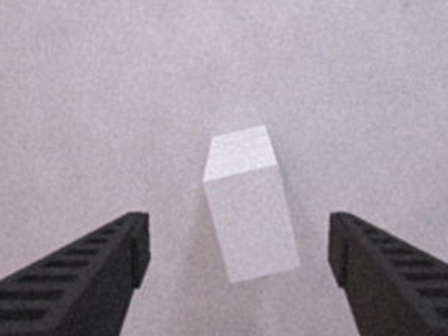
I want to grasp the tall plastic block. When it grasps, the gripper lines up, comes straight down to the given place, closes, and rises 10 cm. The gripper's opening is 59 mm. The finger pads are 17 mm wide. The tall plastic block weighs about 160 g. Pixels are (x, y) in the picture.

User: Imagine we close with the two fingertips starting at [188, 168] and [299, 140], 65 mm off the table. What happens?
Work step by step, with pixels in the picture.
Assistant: Way in: clear.
The fingers overlap it by 35 mm from their tips.
Width at the pads: 34 mm
Once gripped, the pads press on it head-on.
Weight: about 160 g
Center of mass: [250, 192], 24 mm horizontally from the middle of where it's gripped
The pads can hold that.
Answer: It's held firmly, and lifts cleanly.
